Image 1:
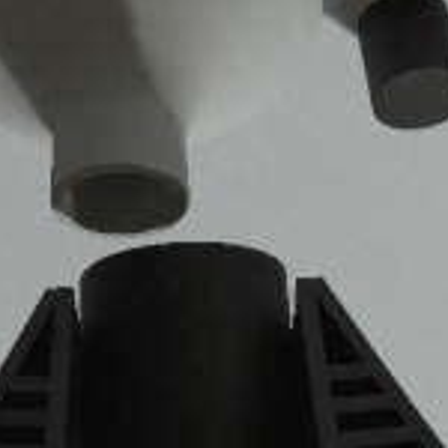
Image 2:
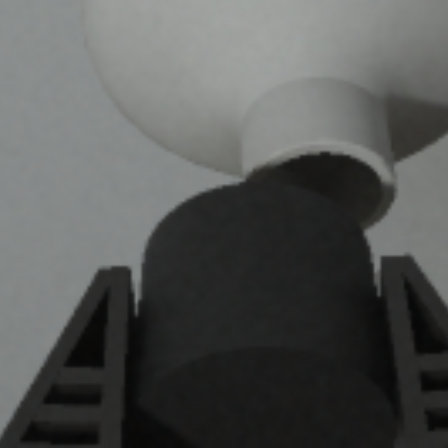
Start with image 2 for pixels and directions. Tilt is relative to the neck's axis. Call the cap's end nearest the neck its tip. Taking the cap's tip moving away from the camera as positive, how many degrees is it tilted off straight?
10°
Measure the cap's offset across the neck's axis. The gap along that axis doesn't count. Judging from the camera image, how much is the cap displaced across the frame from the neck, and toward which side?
6 mm toward the left
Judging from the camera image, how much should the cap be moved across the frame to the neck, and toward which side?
6 mm toward the right
